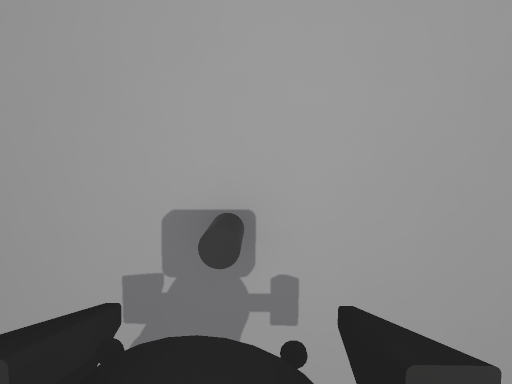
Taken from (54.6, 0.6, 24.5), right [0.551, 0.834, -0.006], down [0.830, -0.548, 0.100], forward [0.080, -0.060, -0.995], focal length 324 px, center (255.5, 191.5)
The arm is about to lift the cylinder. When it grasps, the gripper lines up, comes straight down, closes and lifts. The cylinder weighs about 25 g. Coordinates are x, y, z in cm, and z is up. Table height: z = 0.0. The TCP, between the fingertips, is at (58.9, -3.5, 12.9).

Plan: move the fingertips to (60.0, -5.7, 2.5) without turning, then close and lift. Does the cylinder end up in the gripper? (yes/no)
no
